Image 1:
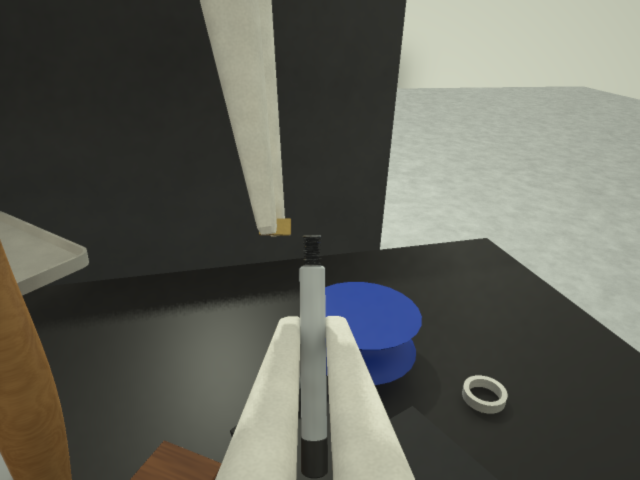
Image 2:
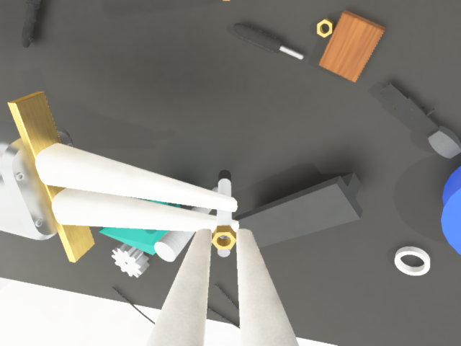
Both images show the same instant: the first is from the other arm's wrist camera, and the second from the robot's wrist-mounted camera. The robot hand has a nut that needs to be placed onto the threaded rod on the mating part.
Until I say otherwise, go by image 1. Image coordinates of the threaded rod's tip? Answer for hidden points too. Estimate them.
(311, 235)
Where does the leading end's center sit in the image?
(275, 235)
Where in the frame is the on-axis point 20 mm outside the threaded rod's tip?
(311, 171)
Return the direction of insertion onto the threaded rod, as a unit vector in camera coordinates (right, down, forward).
[0.01, 1.00, -0.03]
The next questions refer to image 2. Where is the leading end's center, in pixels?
(224, 233)
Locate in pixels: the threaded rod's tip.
(223, 252)
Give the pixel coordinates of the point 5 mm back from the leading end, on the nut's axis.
(223, 240)
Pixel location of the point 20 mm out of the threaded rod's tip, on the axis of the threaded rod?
(223, 285)
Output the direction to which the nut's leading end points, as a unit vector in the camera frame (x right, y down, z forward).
[0.01, -0.50, 0.86]
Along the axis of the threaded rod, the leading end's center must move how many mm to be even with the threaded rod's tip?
0.3 mm
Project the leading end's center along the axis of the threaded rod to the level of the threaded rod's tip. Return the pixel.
(224, 233)
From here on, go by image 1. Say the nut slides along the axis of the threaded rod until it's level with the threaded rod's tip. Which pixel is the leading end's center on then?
(275, 236)
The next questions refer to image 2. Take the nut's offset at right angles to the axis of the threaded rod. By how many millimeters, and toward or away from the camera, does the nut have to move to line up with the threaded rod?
11.4 mm away from the camera.
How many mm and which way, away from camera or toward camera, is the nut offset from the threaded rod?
11.4 mm toward the camera.
